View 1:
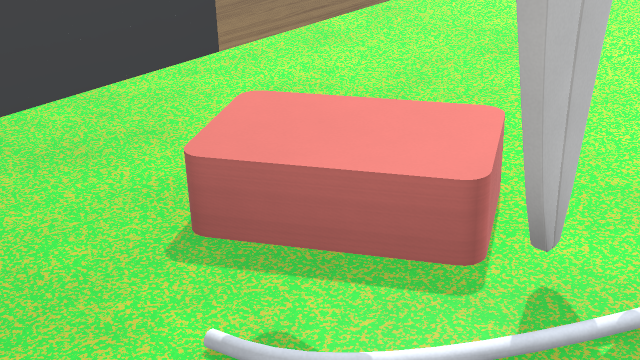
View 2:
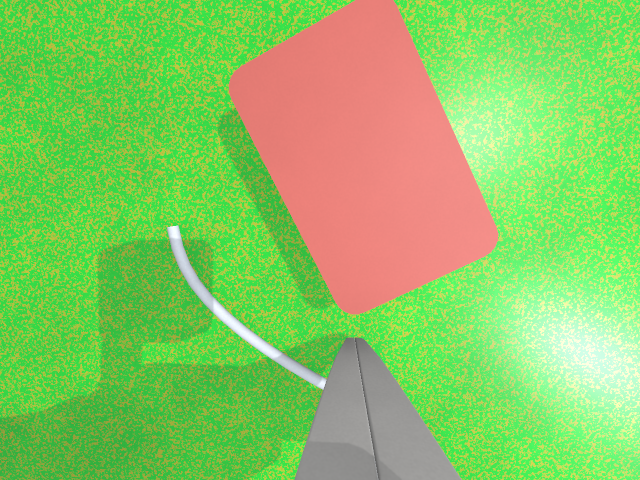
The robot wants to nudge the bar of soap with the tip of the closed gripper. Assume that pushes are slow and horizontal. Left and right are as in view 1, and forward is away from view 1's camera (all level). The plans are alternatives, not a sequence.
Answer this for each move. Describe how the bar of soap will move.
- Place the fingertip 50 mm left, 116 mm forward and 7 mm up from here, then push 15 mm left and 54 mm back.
It slides, and turns counterclockwise by about 20° (seen from above).
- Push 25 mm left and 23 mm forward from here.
It slides along with almost no turn.
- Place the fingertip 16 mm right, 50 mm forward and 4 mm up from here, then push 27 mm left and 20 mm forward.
It slides, and turns counterclockwise by about 15° (seen from above).
